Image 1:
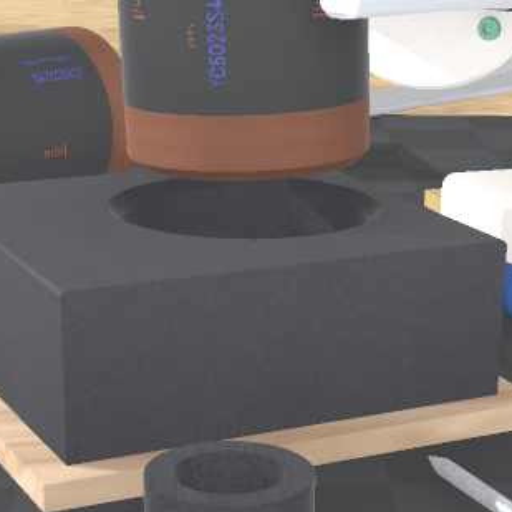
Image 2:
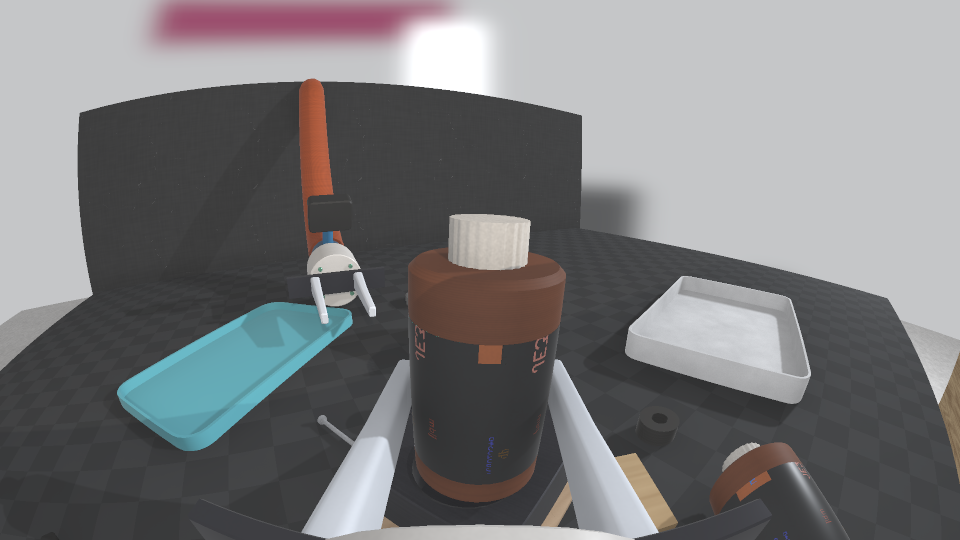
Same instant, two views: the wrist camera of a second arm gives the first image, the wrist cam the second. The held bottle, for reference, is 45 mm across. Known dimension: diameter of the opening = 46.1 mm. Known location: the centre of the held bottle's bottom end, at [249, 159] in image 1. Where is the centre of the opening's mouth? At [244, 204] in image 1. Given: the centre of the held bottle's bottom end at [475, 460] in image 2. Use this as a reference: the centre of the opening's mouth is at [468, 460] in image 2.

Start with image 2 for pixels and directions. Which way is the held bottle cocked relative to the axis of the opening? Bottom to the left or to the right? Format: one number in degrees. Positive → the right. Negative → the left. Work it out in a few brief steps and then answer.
Bottom at [475, 460]
50 mm back along its center line: [482, 346]
If it were straight, that would be at [474, 346]
The difference has a component of 8.2 px to the right
At about 3.24 px/mm, that's 8.2 / 3.24 = 2.5 mm
Its top leans asin(2.5 / 50) = 3° that way, so its bottom points to the left
=> -3

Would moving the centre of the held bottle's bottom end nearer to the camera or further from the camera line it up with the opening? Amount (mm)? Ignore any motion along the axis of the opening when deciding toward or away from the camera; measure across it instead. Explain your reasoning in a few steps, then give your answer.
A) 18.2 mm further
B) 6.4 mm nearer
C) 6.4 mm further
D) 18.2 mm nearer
Image 2: bottom at [475, 460], opening at [468, 460]
Image 1: bottom at [249, 159], opening at [244, 204]
Let g be the gap along the axis, d the offset away from image 2's camera, and s the offset to the right in image 2
s ≈ 2.8 mm
In image 2 it looks 0.2 mm out along the axis: 0.69 g + 0.72 d - 0.01 s = 0.2
In image 1 it looks 8.4 mm out along the axis: 0.97 g - 0.2 d + 0.12 s = 8.4
Solving: g = 7.0 mm, d = -6.4 mm
=> C
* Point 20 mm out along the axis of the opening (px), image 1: [245, 94]
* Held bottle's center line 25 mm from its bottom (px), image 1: [243, 21]
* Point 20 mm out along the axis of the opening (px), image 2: [467, 424]
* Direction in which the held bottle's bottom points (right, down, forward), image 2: [-0.05, 0.97, 0.25]
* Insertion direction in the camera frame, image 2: [0.00, 0.97, 0.25]
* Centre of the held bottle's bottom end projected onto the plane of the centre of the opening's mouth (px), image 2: [475, 472]
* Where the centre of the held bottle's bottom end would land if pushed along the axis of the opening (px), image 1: [248, 196]
